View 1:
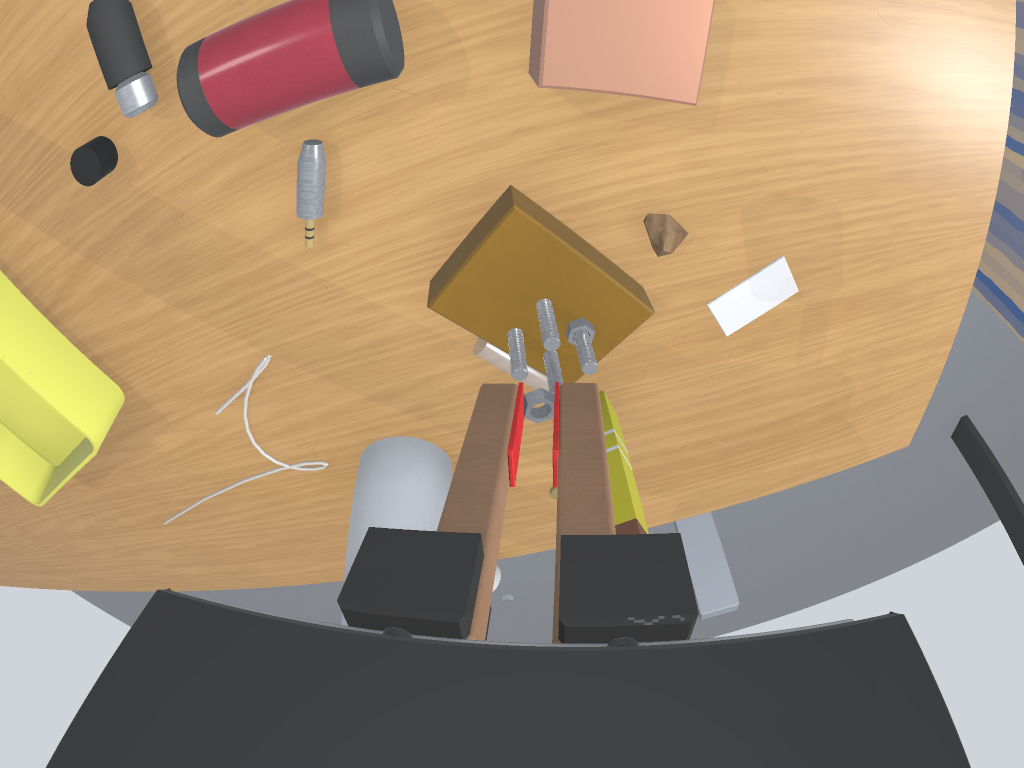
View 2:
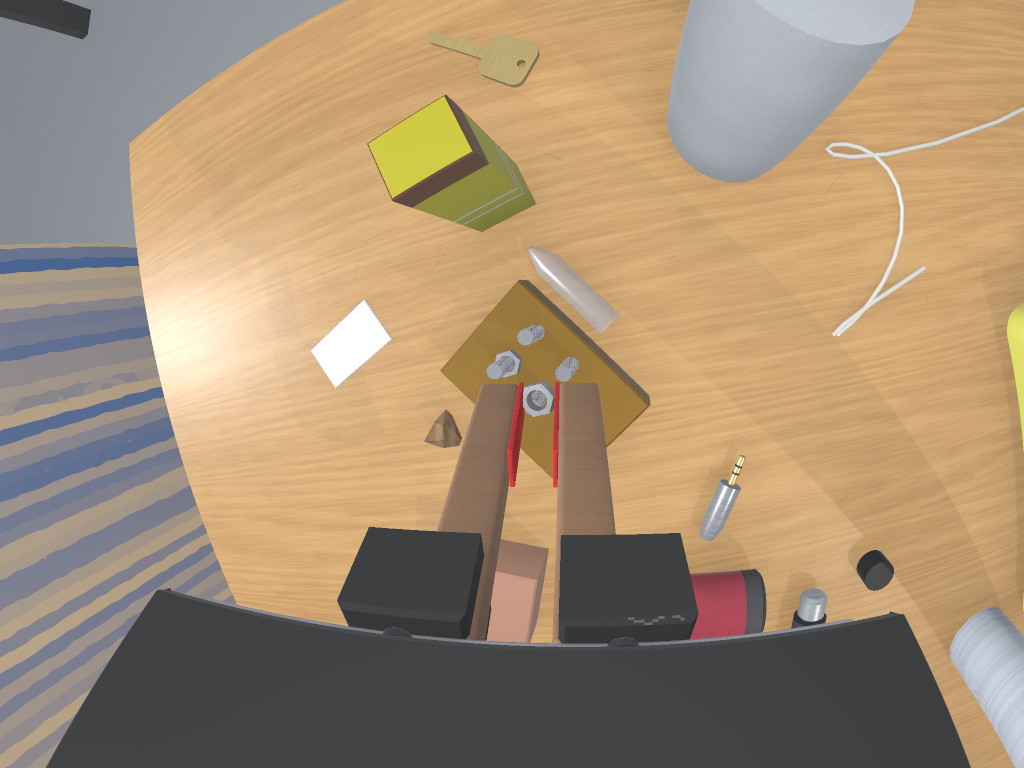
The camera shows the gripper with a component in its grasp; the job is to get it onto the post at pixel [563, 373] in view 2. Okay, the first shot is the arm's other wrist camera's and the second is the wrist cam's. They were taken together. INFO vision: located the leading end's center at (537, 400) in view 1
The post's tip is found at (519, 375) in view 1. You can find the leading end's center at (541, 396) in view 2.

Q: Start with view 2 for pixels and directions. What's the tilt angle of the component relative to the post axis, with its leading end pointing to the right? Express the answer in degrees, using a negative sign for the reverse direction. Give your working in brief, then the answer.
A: Leading end at (541, 396)
10 mm back along its center line: (532, 404)
If it were straight, that would be at (535, 403)
The difference has a component of 3.6 px to the left
At about 3.29 px/mm, that's 3.6 / 3.29 = 1.1 mm
Its tail end leans asin(1.1 / 10) = 6° that way, so its leading end points to the right
Answer: +6
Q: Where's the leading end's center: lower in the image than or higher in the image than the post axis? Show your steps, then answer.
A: Leading end at (541, 396), post at (563, 373)
Gap along the axis ≈ 17.4 mm
Pushed straight on, it lands at (550, 386)
Its miss has a component of 13.1 px toward the bottom of the picture
Scale that way ≈ 2.82 px/mm
Offset = 13.1 / 2.82 = 4.6 mm
Answer: Lower
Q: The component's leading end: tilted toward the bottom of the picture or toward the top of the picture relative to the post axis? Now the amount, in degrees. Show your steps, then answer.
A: Leading end at (541, 396)
10 mm back along its center line: (532, 404)
If it were straight, that would be at (535, 403)
The difference has a component of 1.1 px toward the bottom of the picture
At about 3.26 px/mm, that's 1.1 / 3.26 = 0.3 mm
Its tail end leans asin(0.3 / 10) = 2° that way, so its leading end points toward the top of the picture
Answer: 2° up
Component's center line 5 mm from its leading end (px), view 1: (540, 410)
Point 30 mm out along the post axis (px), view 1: (527, 440)
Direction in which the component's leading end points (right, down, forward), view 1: [-0.17, -0.65, 0.74]
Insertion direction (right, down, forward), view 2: [0.23, -0.18, 0.96]
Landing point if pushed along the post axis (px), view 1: (532, 363)
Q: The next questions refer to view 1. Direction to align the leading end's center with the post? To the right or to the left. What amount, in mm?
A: 4.8 mm left
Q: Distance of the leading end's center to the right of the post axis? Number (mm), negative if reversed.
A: +4.8
